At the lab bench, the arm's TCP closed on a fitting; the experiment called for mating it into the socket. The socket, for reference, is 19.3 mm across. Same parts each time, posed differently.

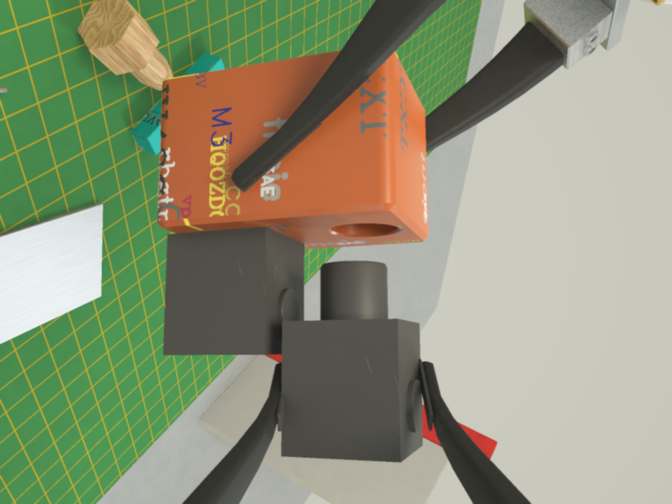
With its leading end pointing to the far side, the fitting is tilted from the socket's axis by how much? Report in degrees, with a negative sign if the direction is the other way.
0
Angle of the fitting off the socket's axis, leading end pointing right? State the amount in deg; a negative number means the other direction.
0
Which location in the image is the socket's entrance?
(364, 230)
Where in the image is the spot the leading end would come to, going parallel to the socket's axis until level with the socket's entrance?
(353, 231)

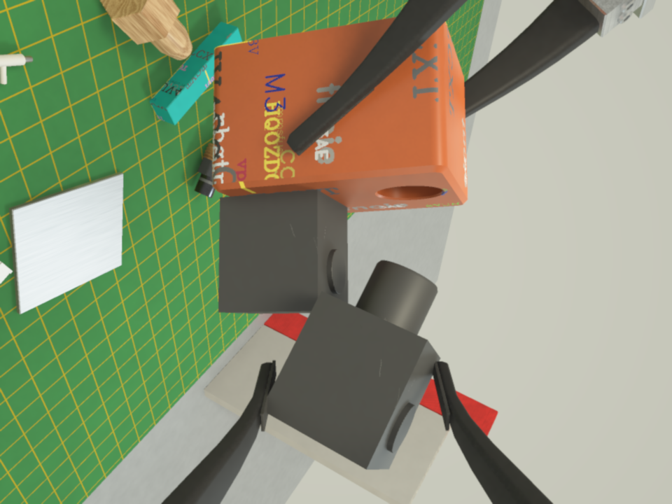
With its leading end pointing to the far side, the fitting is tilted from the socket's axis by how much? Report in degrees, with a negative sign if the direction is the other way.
+8
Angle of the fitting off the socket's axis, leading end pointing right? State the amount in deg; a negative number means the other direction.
+26
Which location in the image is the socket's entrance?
(409, 193)
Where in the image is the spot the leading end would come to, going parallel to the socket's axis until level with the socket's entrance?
(406, 189)

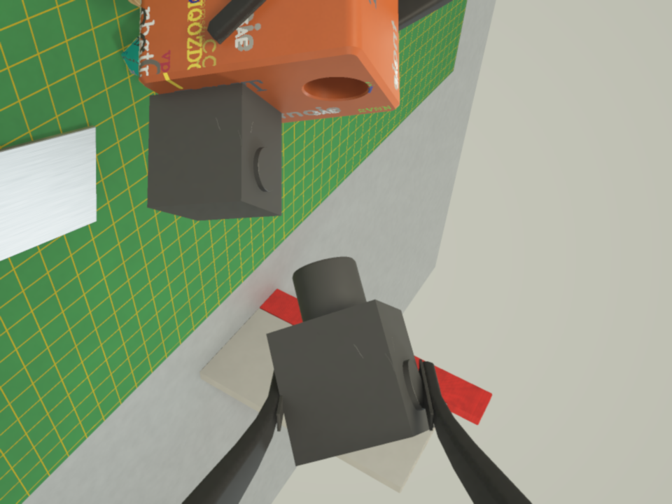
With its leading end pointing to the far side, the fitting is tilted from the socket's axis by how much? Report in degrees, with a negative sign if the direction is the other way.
+11
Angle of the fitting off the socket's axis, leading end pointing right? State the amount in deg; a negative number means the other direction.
-14
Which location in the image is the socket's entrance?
(335, 89)
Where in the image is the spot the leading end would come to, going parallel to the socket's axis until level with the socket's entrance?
(322, 87)

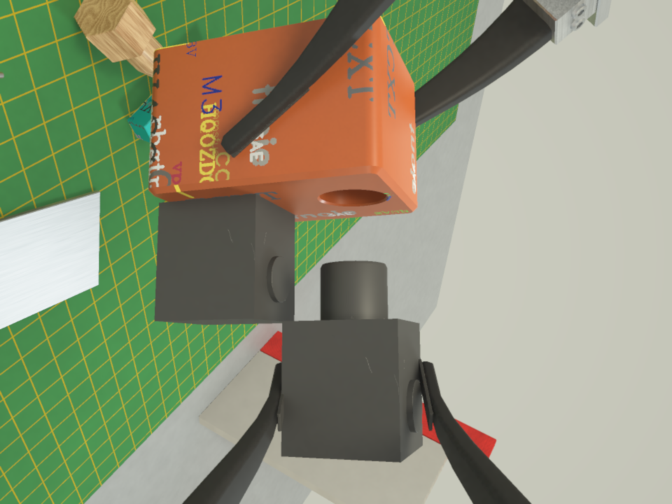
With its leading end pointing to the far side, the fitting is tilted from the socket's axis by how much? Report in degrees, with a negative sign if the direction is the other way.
0
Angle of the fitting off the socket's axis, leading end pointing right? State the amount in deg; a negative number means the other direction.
0
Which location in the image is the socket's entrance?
(352, 198)
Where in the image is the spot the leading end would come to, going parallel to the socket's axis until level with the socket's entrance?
(352, 198)

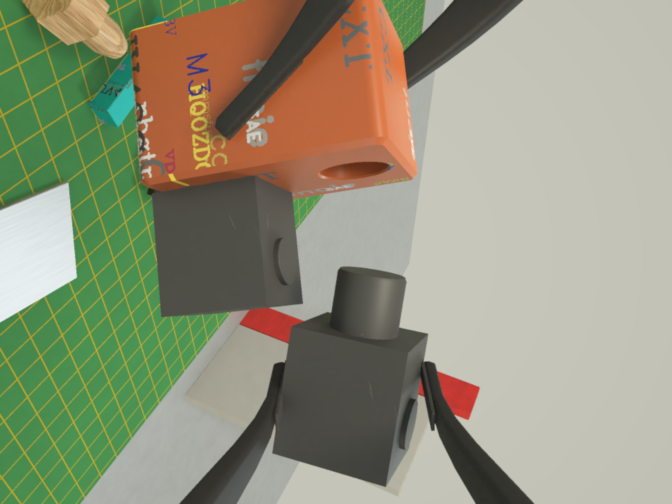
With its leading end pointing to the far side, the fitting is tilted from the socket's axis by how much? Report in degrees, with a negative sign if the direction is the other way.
-10
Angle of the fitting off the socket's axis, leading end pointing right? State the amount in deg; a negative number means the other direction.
+15
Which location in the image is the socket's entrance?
(354, 171)
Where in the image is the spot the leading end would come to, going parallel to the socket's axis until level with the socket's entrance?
(361, 169)

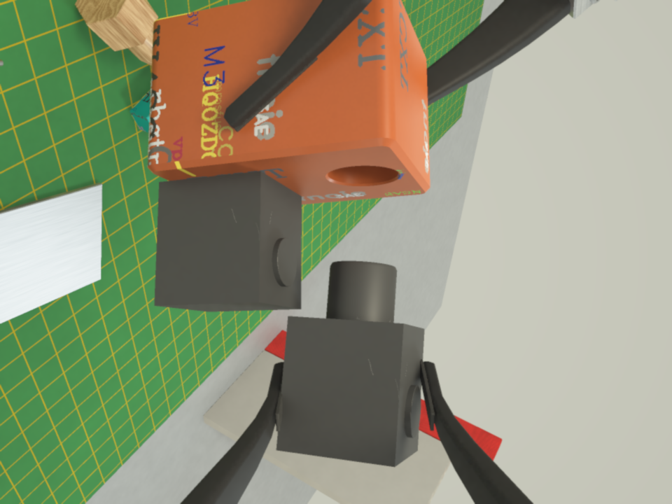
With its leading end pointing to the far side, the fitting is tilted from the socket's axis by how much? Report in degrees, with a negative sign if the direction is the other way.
-1
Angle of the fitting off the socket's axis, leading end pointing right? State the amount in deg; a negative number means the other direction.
+5
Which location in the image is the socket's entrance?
(363, 176)
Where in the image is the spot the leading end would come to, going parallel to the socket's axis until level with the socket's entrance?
(362, 185)

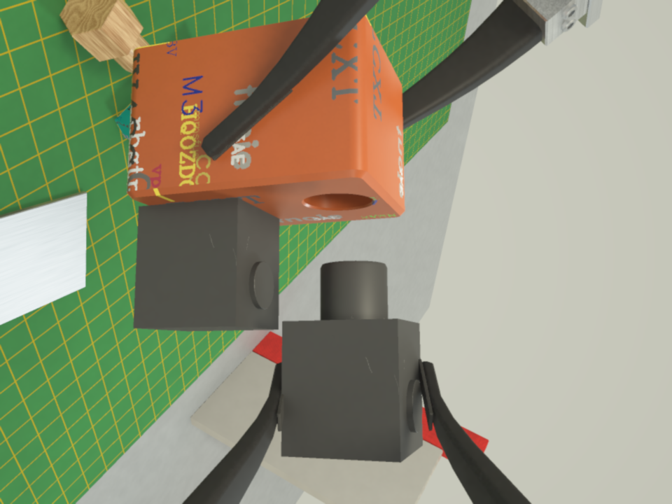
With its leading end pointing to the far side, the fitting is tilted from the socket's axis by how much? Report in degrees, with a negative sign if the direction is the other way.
0
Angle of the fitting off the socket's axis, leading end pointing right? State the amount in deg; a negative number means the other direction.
0
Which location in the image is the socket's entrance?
(338, 202)
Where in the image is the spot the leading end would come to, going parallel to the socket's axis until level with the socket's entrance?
(353, 205)
